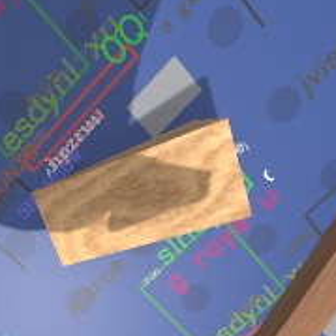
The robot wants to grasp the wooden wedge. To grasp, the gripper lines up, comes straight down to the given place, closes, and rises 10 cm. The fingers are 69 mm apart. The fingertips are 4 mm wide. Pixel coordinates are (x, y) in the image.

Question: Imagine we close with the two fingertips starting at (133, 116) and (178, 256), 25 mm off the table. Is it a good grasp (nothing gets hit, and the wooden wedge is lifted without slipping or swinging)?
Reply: Yes.
